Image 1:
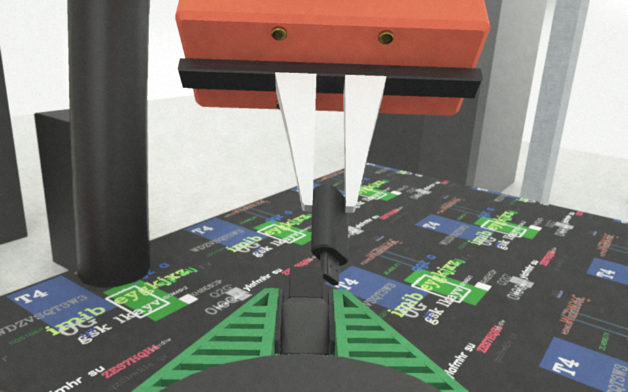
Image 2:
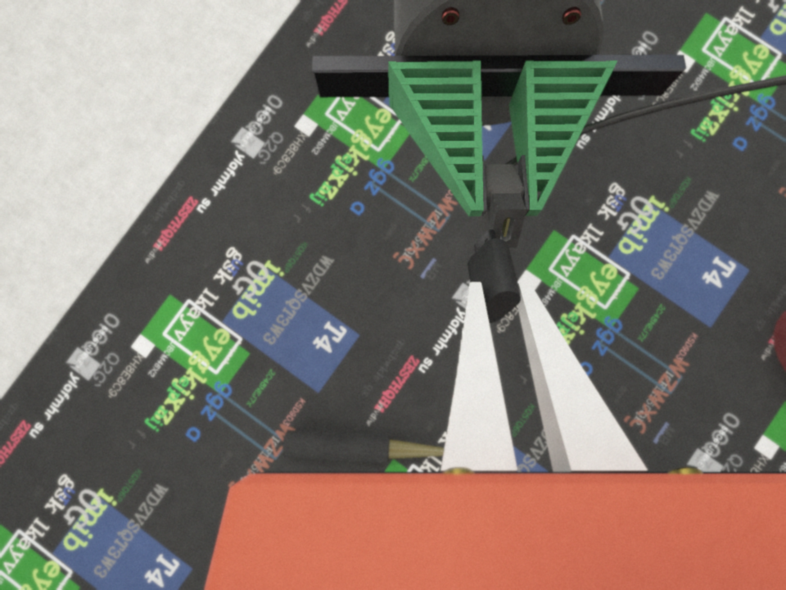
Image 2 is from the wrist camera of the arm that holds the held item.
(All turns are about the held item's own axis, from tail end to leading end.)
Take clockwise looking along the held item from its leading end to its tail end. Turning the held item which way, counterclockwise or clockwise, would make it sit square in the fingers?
Clockwise
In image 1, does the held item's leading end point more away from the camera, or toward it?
Toward
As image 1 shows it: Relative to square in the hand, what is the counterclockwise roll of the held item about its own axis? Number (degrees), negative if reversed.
30
